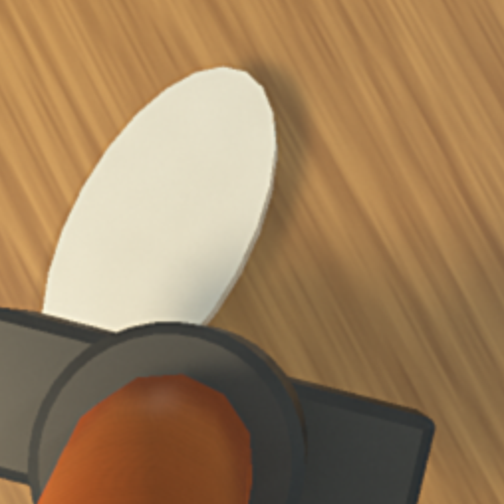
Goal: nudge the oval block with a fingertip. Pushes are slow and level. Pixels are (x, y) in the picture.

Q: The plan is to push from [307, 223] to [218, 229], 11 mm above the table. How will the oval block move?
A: It slides along with almost no turn.

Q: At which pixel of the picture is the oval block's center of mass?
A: [163, 231]

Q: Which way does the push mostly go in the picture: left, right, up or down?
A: left
